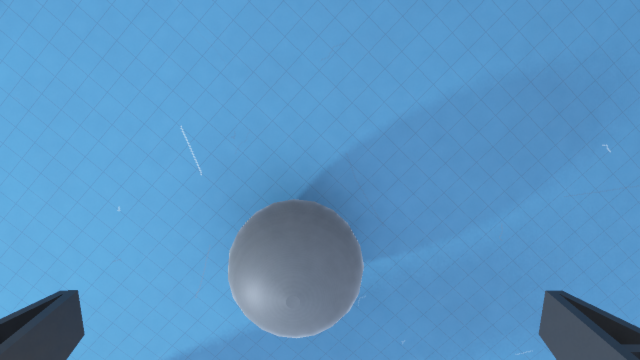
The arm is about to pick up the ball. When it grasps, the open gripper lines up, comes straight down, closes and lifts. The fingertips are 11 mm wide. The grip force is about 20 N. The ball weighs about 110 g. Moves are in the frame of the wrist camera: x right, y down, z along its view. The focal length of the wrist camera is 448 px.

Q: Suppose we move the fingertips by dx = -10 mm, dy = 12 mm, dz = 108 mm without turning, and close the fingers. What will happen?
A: It slips out of the fingers as they lift.

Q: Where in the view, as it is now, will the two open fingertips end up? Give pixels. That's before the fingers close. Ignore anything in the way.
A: (185, 269) and (401, 269)

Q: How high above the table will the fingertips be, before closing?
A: 67 mm
